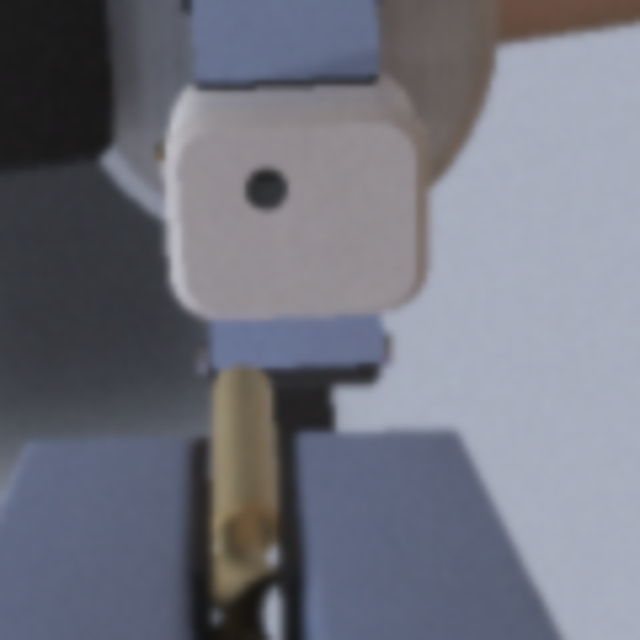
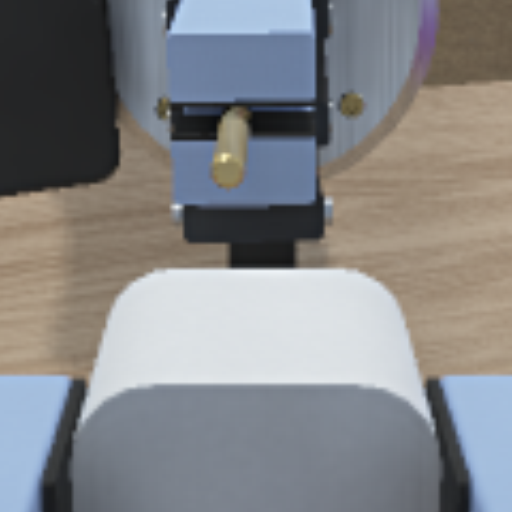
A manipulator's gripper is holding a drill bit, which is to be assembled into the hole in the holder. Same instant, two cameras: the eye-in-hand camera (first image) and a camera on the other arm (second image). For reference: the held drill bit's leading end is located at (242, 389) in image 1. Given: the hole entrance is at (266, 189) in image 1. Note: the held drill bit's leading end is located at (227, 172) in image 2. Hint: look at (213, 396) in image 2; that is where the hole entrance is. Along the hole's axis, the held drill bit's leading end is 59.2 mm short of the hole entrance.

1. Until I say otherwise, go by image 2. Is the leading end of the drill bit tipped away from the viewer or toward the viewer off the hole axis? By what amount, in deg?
Toward, 1°

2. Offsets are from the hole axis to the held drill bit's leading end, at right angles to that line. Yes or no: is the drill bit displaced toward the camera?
Yes

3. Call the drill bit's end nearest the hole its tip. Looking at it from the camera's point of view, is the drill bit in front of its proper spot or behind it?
front

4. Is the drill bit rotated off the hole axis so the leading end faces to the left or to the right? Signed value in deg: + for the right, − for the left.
-1
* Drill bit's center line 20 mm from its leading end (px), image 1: (245, 511)
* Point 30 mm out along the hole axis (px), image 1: (268, 271)
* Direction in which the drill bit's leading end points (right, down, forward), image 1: [-0.02, -0.42, 0.91]
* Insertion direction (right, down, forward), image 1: [-0.01, -0.40, 0.92]
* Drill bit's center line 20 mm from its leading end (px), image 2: (233, 135)
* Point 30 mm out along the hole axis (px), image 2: (222, 270)
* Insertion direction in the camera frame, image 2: [0.00, 0.43, -0.90]
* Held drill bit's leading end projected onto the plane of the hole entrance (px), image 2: (213, 371)
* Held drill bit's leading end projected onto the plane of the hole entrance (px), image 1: (246, 190)
